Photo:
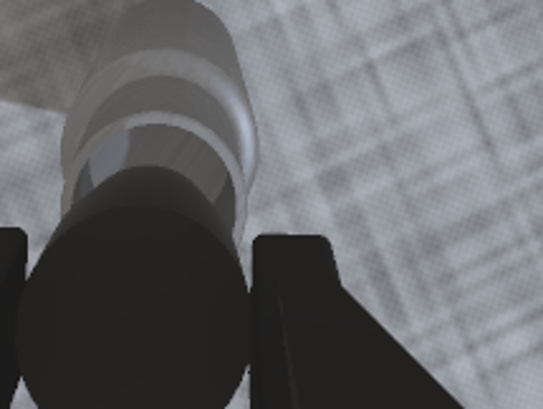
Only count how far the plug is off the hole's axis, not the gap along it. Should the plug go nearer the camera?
No
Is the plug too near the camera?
Yes
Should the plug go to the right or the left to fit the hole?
It should go to the right.
